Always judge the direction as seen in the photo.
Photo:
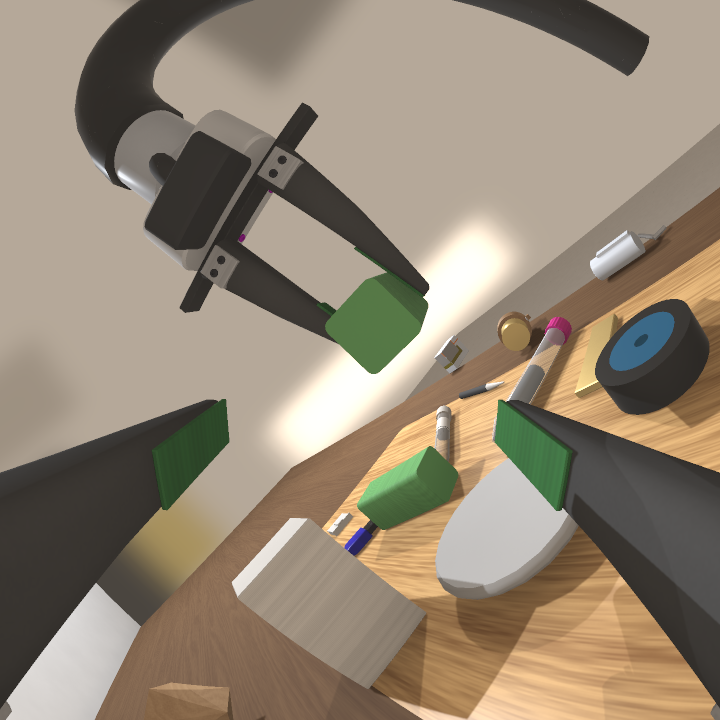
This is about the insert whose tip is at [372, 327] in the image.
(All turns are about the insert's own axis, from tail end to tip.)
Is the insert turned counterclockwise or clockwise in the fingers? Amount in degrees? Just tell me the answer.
9° clockwise

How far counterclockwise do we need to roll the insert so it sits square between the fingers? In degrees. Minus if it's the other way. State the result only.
9
